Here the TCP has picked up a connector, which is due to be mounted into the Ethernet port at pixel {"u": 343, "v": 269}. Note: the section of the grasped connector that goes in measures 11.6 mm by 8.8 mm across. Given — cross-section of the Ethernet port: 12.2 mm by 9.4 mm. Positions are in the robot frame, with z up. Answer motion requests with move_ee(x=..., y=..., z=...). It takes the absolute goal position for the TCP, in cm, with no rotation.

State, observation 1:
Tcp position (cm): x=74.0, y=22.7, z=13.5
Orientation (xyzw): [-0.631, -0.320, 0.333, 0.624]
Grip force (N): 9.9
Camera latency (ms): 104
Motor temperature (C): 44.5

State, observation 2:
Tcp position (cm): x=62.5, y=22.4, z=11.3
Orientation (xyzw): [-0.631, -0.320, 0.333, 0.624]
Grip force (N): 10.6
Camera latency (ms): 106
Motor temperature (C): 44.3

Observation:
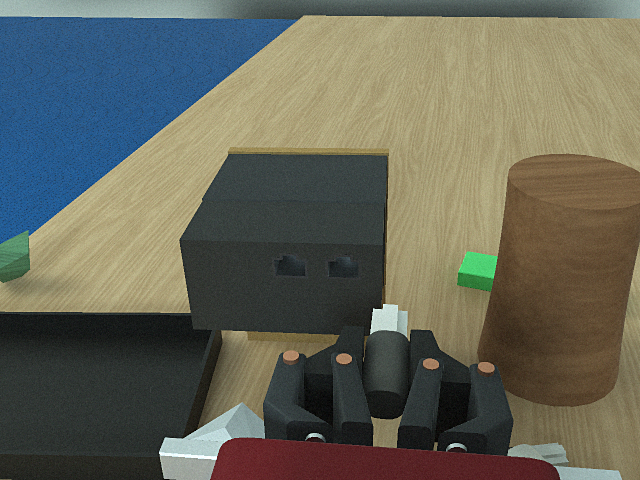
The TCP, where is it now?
x=62.5, y=22.4, z=11.3

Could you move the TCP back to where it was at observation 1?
move_ee(x=74.0, y=22.7, z=13.5)
